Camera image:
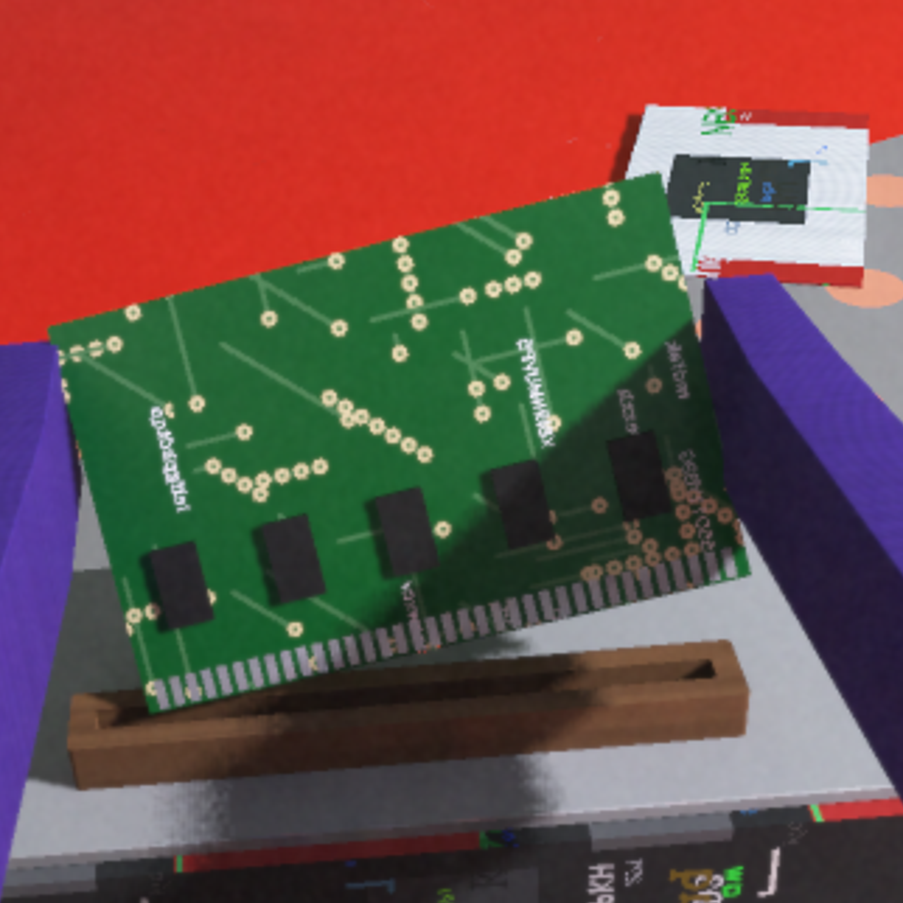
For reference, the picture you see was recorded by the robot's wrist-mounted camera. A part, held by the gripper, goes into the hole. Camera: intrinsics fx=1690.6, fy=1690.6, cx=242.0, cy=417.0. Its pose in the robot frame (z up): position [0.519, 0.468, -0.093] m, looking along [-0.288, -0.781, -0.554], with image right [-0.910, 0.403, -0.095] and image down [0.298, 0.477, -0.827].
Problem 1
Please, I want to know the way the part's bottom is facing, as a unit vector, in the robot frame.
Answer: [0.03, 0.48, -0.88]

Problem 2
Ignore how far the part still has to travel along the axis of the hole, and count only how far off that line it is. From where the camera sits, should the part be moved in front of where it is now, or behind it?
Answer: in front

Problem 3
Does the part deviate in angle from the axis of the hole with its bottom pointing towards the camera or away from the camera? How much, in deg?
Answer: towards, 26.4°

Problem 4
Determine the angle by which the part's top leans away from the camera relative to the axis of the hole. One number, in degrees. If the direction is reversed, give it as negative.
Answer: +26.4

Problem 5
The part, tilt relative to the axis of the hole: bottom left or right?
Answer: right

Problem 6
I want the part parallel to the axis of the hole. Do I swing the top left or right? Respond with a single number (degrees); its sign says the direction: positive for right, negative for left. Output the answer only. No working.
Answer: +11.0

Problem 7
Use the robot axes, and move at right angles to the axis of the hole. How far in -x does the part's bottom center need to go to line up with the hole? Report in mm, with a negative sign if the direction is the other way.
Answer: -5.7

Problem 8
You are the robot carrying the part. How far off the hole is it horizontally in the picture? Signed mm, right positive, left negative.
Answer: +5.5 mm

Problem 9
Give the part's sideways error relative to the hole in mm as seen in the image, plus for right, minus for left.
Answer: +5.5 mm

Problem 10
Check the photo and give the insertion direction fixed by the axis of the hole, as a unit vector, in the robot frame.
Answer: [0.00, 0.00, -1.00]

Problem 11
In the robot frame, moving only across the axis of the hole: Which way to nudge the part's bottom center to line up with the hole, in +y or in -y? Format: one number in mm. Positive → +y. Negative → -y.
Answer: -1.0

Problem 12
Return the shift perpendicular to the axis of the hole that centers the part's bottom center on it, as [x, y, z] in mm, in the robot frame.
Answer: [5.7, -1.0, 0.0]

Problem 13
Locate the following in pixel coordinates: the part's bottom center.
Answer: [445, 645]

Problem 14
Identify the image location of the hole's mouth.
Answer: [402, 694]

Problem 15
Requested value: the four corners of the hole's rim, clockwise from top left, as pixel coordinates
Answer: [95, 710], [710, 658], [717, 677], [94, 729]

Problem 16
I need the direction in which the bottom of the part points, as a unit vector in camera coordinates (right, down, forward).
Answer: [0.25, 0.96, 0.11]

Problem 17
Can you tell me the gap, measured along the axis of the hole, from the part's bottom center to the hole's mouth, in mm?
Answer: 6.2 mm

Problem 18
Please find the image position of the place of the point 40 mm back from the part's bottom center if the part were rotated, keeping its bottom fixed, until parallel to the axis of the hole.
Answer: [435, 366]

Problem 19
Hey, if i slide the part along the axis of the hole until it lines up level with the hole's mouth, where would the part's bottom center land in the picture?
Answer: [447, 682]
